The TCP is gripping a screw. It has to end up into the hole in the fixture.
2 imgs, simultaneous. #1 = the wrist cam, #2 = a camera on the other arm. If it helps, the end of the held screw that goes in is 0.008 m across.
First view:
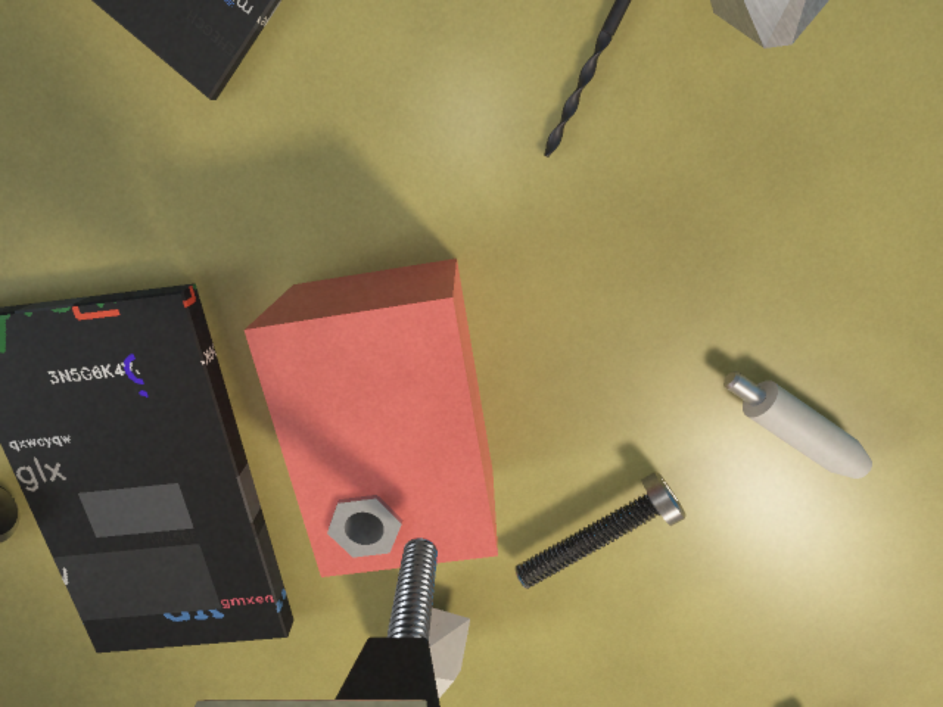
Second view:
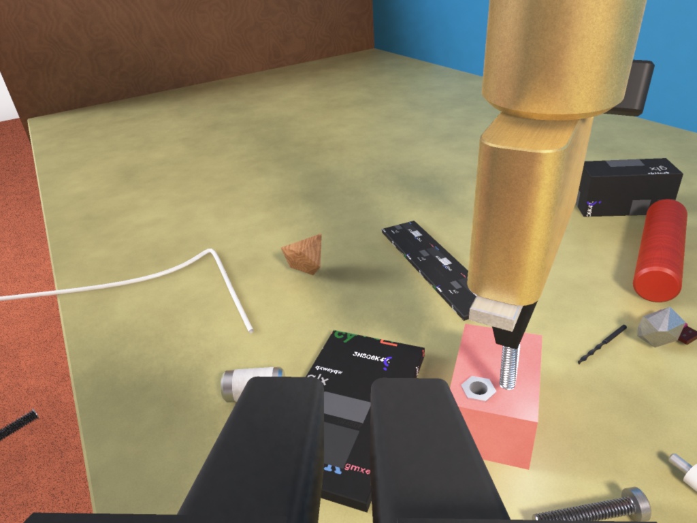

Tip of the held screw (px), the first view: (420, 550)
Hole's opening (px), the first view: (364, 528)
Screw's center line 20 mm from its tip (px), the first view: (410, 620)
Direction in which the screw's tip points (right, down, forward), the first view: [0.04, -0.37, 0.93]
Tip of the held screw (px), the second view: (507, 384)
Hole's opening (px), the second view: (478, 388)
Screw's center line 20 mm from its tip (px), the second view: (510, 355)
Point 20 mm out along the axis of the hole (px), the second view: (481, 360)
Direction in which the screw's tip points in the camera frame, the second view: [0.09, 0.83, 0.54]
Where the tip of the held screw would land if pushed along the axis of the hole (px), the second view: (505, 395)
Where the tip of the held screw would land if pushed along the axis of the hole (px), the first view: (423, 528)
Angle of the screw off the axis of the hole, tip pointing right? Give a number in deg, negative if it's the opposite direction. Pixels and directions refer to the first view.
+1
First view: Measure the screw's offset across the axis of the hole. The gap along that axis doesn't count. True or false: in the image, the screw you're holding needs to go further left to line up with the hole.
True
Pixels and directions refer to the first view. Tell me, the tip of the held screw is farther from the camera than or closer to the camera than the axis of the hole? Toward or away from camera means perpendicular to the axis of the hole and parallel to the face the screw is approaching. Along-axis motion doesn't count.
Closer
